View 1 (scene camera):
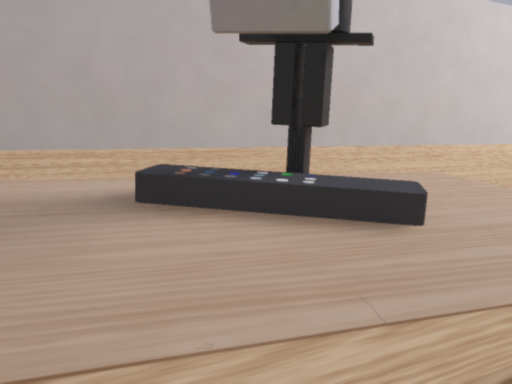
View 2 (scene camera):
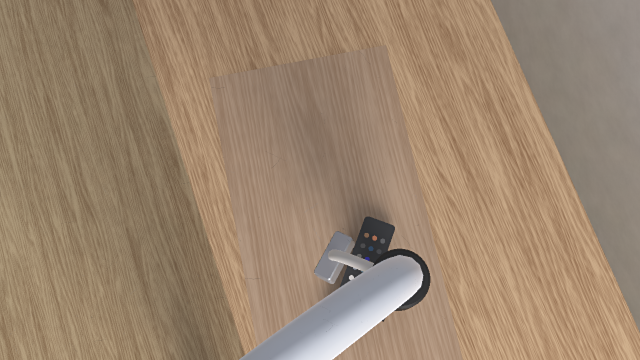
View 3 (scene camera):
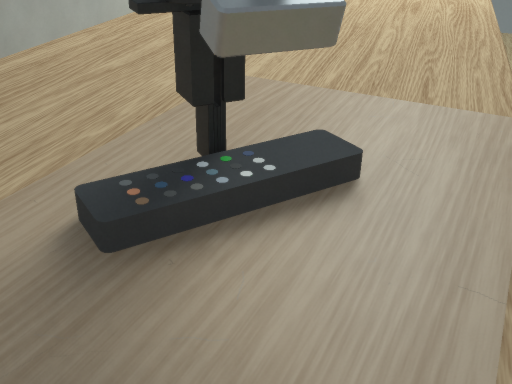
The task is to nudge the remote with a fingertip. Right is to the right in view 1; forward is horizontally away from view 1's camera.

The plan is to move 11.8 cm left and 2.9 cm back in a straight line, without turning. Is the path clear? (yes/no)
no
